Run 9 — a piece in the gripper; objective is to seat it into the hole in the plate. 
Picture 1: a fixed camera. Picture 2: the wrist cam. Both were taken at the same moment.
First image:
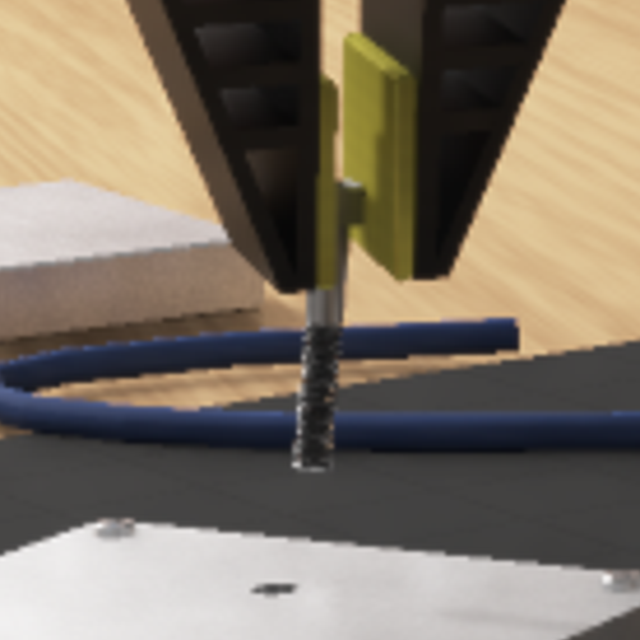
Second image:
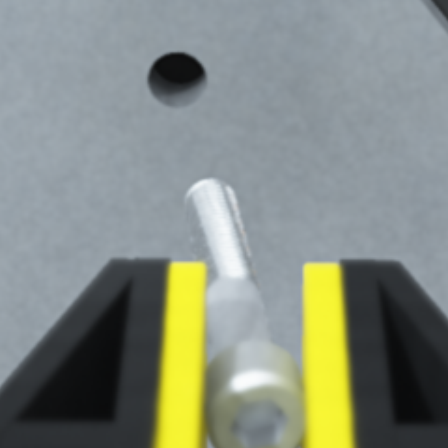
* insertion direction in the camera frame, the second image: [0.01, -0.23, 0.97]
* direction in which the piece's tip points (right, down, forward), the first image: [-0.09, 0.99, 0.14]
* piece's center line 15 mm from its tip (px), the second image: (232,302)
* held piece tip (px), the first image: (312,467)
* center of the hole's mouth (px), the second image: (177,79)
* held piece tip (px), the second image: (210,202)
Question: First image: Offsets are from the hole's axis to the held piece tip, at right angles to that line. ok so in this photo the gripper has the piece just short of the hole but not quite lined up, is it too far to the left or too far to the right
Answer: too far to the right
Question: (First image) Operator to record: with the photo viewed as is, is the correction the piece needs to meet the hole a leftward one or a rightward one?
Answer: Leftward
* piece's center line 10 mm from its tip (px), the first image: (320,370)
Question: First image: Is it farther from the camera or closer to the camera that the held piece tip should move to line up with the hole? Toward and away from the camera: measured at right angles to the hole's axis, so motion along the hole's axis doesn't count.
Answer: farther
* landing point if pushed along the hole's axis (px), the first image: (317,594)
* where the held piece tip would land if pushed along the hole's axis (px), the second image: (214,132)
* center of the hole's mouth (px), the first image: (275,589)
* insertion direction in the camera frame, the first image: [0.03, 0.98, 0.18]
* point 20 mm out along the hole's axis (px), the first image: (266,396)
